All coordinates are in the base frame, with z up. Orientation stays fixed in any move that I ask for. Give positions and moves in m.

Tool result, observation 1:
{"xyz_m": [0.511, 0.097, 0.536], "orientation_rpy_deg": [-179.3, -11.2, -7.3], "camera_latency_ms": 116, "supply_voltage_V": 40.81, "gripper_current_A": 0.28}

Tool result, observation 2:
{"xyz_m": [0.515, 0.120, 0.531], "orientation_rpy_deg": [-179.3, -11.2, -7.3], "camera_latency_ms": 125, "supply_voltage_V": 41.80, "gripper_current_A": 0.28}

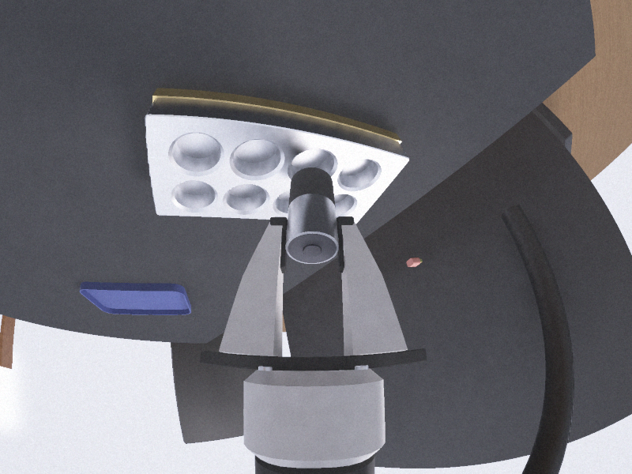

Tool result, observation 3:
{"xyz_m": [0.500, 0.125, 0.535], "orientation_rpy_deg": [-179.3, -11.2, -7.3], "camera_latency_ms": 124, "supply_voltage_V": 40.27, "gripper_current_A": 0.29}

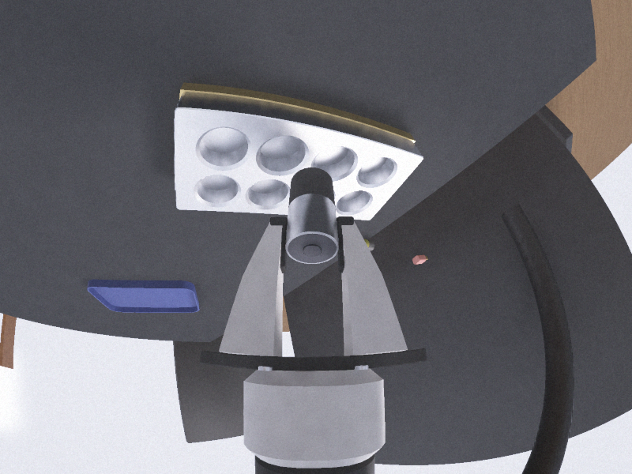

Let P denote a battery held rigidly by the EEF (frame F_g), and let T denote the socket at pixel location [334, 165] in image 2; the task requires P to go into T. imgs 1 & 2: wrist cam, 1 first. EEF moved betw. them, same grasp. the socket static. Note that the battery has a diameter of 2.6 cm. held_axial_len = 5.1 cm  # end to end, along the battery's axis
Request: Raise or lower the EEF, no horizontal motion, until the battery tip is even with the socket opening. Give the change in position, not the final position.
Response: [0.000, 0.000, -0.014]

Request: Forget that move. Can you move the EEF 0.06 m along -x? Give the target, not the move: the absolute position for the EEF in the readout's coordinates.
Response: [0.440, 0.125, 0.535]
